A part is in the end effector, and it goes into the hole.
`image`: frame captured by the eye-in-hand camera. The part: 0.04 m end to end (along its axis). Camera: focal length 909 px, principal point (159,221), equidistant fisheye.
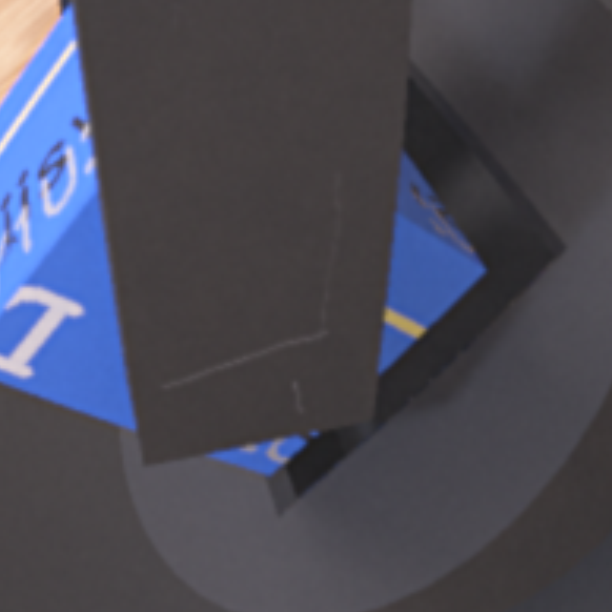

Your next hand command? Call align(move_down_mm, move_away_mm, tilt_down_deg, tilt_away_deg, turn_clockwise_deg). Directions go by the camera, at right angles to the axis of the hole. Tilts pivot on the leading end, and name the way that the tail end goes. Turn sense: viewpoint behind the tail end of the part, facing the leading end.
align(-2.8, -0.5, 0, 0, 0)
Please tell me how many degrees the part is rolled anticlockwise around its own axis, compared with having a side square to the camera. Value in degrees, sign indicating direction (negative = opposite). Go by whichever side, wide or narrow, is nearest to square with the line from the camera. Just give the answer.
-25
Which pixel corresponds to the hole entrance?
(347,264)
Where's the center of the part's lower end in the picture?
(326,280)
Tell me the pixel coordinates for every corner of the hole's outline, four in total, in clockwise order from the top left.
(395,63), (545,250), (284,495), (210,273)
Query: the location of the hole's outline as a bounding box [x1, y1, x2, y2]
[210, 63, 545, 495]
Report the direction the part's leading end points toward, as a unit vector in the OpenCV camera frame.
[0.79, 0.40, 0.47]
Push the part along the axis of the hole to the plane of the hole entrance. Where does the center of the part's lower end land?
(334,284)
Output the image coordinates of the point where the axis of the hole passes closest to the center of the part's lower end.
(339,260)
